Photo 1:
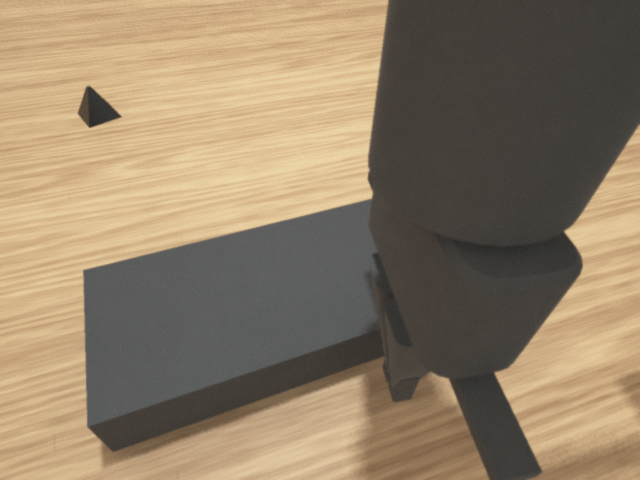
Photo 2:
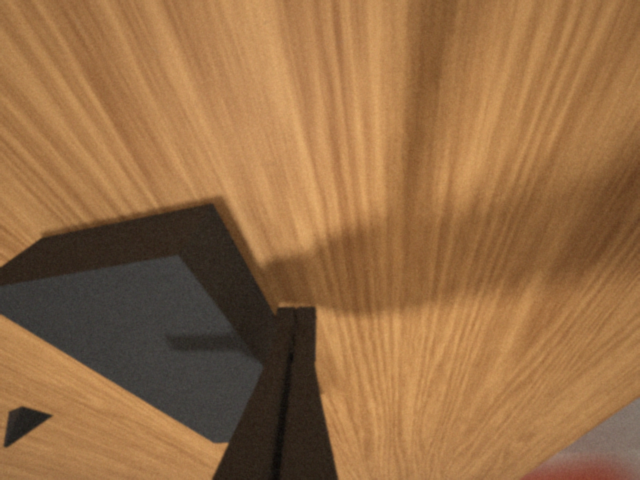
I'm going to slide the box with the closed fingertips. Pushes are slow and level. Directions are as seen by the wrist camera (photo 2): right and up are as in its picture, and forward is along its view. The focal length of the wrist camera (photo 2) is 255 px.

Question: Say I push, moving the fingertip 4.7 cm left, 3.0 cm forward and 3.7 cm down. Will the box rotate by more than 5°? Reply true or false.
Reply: false

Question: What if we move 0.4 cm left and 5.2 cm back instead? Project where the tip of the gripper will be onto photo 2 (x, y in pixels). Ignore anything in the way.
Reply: [270, 356]

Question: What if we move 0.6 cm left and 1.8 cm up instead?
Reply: [286, 277]
